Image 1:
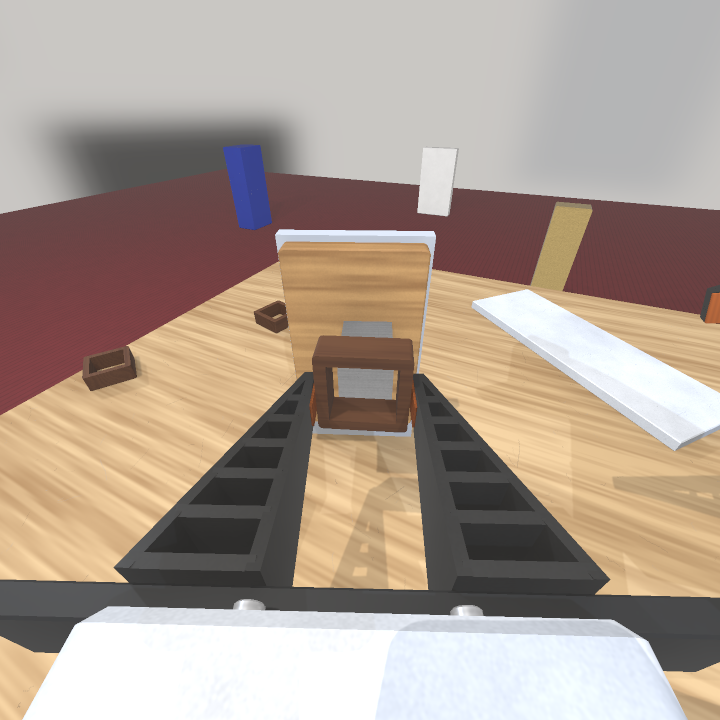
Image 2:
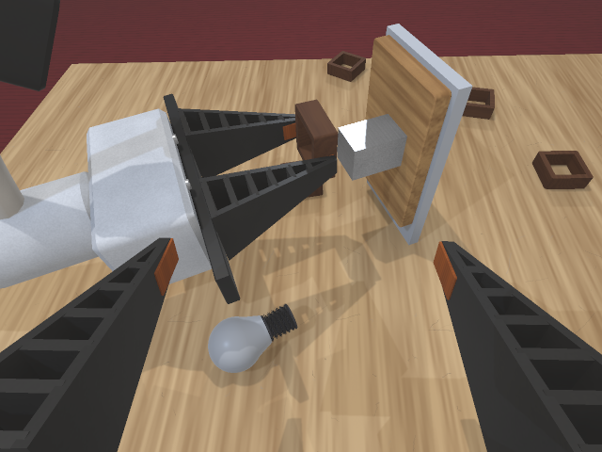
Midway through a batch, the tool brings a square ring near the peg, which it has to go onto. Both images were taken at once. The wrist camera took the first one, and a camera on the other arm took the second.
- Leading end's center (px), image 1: [365, 373]
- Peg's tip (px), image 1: [365, 384]
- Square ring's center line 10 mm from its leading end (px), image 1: [363, 392]
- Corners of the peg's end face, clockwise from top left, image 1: [336, 362], [394, 363], [391, 405], [339, 403]
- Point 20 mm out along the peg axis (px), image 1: [363, 421]
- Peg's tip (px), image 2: [345, 154]
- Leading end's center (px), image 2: [326, 138]
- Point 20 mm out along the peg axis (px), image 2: [313, 163]
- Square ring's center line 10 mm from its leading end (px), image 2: [308, 143]
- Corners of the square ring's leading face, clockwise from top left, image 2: [316, 98], [338, 132], [335, 178], [316, 143]
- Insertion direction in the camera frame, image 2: [0.94, -0.30, 0.17]
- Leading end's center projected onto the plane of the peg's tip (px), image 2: [346, 133]
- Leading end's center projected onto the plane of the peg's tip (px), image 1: [366, 353]
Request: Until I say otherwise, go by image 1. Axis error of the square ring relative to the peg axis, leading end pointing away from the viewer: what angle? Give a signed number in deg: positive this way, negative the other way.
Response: 1.3
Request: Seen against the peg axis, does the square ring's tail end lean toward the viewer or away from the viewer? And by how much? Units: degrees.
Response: 1.3 degrees toward
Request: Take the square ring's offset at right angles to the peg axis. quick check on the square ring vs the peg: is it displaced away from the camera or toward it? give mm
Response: toward the camera, 16 mm
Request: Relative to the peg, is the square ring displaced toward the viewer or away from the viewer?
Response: Toward the viewer
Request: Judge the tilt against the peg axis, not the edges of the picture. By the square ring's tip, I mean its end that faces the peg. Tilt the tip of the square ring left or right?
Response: Left
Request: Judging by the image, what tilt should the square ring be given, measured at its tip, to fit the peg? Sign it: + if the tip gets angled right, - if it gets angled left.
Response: -1.9°
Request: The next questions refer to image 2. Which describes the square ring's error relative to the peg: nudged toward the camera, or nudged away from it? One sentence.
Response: It's nudged toward the camera.
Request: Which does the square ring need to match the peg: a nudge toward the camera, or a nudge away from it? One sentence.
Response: It needs a nudge away from the camera.
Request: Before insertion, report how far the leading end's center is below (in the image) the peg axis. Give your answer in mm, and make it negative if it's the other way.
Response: -11
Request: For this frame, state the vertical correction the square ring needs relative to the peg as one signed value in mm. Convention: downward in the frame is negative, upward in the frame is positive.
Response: -11 mm
